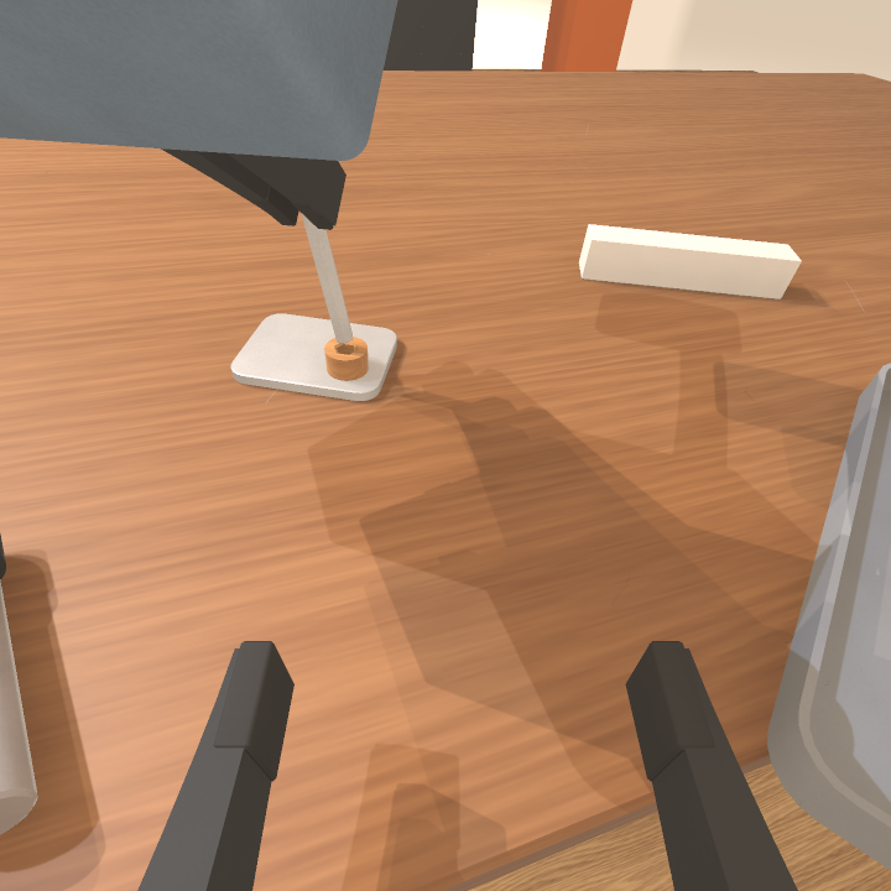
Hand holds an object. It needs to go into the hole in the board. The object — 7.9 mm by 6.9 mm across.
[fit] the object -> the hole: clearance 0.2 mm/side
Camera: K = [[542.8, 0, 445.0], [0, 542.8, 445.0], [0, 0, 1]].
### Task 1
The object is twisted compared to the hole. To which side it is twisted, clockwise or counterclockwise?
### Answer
Clockwise
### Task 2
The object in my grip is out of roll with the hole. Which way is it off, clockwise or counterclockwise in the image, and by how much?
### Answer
Clockwise, by 10°.
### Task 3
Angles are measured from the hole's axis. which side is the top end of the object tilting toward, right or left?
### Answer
left
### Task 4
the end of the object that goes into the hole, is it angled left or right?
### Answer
right
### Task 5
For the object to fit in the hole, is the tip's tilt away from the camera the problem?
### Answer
No
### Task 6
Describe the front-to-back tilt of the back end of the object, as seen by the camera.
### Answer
Leaning away from the camera
